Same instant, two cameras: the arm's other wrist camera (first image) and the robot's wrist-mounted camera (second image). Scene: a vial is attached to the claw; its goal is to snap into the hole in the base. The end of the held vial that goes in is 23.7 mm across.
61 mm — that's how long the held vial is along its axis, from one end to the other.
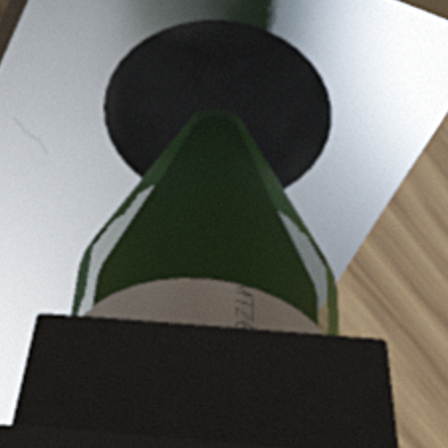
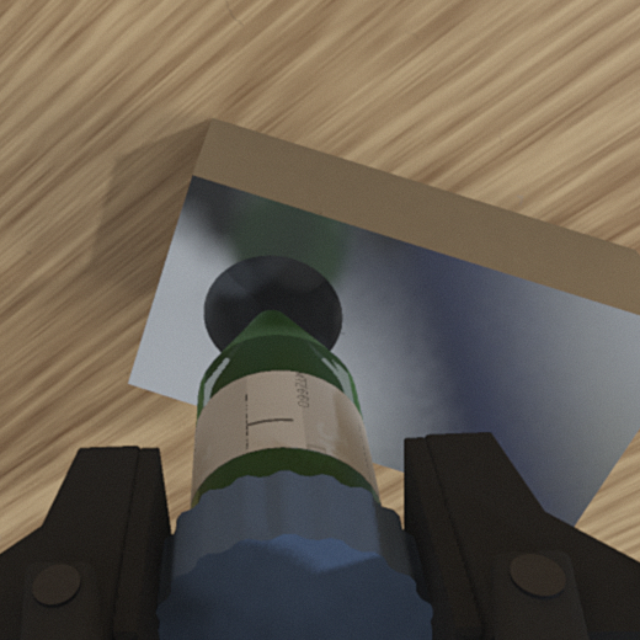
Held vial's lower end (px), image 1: (216, 129)
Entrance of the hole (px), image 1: (216, 115)
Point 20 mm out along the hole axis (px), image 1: (210, 249)
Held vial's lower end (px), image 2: (271, 324)
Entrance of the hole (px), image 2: (272, 317)
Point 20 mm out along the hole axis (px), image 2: (266, 385)
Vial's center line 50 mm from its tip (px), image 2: (287, 554)
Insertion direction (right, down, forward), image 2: [0.15, -0.40, 0.91]
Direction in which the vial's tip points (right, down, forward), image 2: [0.07, -0.40, 0.91]
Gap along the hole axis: 2 mm
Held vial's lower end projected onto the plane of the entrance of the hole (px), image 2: (272, 317)
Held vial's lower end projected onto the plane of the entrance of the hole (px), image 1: (216, 115)
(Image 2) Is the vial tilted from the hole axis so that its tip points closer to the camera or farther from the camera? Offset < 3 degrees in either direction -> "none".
none
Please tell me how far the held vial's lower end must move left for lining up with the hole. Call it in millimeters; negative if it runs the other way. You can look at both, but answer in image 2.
0
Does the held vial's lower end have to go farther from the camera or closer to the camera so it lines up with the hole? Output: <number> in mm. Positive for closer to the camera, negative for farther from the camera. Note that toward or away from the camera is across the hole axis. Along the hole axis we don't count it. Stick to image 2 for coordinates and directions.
0
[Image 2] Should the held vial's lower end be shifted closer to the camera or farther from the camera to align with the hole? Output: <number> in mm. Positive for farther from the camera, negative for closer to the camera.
0
